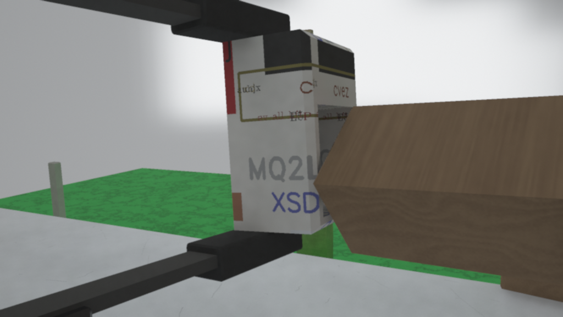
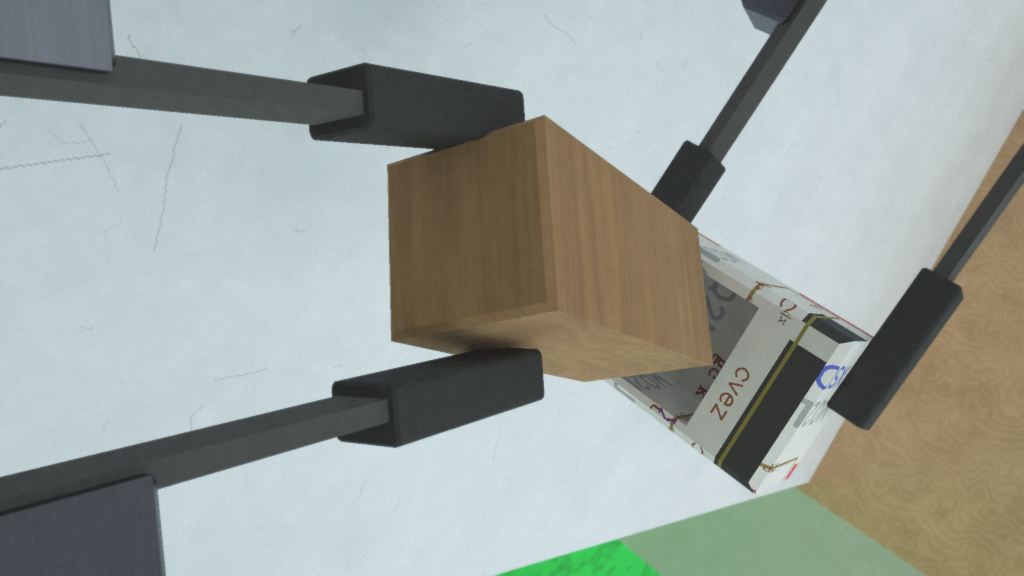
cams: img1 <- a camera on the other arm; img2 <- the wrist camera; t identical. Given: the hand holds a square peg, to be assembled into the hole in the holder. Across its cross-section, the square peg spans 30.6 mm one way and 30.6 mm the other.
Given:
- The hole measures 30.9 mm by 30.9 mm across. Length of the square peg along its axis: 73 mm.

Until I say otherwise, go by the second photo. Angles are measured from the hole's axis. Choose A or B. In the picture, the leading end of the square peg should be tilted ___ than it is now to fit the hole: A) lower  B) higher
B
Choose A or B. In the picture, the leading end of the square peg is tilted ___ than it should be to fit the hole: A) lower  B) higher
A
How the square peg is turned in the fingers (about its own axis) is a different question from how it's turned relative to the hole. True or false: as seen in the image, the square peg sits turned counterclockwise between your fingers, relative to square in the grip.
True
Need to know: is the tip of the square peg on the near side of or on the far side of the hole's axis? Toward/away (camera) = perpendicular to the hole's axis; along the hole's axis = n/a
far side
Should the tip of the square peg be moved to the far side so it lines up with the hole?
no
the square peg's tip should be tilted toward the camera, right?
yes
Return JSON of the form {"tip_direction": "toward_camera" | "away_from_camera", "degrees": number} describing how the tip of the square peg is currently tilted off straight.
{"tip_direction": "away_from_camera", "degrees": 2}
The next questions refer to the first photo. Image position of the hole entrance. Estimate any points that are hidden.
(340, 157)
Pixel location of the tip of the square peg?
(348, 179)
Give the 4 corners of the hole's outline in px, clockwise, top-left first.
(317, 104), (355, 107), (359, 200), (323, 217)
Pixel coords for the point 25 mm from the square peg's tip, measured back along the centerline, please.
(433, 184)
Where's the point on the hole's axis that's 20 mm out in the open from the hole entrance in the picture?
(407, 155)
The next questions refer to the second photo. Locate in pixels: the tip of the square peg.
(642, 307)
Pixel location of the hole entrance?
(666, 330)
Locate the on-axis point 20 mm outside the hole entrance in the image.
(626, 329)
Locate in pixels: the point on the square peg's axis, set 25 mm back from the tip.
(594, 287)
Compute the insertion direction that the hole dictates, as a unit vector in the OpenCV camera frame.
[0.56, 0.04, 0.83]
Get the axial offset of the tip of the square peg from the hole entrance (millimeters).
2.9 mm
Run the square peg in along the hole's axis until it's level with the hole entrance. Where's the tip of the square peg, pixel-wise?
(647, 308)
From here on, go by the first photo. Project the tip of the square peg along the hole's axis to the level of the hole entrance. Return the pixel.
(339, 179)
